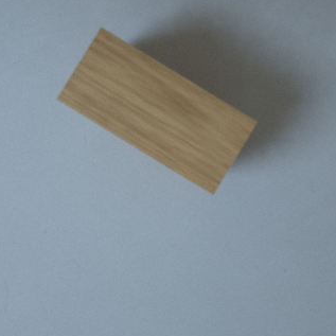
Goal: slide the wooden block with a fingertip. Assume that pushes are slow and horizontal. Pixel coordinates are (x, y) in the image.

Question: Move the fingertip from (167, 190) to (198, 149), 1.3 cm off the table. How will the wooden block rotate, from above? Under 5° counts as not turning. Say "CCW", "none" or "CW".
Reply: CCW

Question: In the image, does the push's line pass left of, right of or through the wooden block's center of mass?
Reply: Right of it
